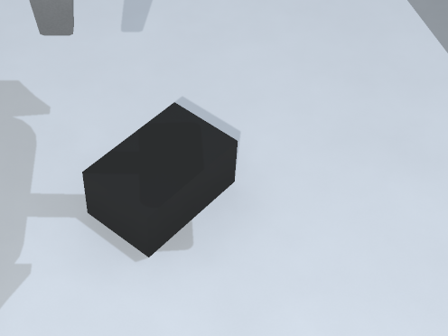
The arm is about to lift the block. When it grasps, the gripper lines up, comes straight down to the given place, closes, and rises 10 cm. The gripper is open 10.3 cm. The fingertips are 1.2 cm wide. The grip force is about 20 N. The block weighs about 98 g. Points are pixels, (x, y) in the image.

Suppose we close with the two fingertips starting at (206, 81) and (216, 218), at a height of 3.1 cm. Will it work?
No
